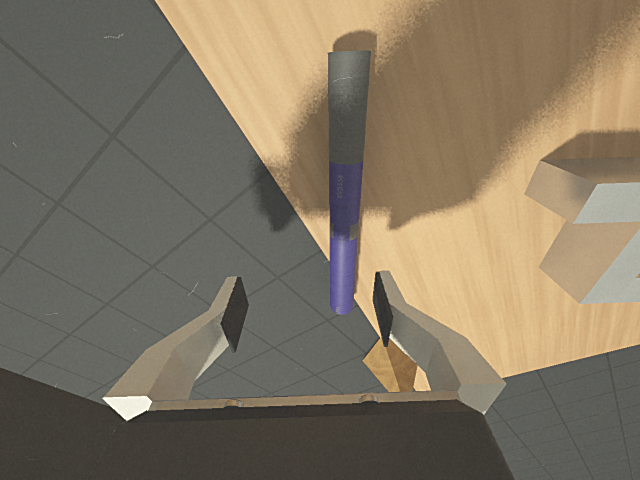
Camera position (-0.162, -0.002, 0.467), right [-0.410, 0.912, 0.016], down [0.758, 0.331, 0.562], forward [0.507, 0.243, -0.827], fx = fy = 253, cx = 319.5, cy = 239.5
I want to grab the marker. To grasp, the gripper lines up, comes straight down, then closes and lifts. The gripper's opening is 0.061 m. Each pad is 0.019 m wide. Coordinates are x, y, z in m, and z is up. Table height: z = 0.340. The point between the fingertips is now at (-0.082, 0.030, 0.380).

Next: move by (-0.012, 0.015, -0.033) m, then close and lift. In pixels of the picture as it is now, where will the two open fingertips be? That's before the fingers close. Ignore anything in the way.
(289, 243) and (396, 239)

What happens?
It's held firmly, and lifts cleanly.

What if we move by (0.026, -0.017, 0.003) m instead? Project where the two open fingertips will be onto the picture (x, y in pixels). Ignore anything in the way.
(198, 319) and (319, 314)

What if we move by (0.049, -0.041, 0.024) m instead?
(116, 375) and (249, 370)
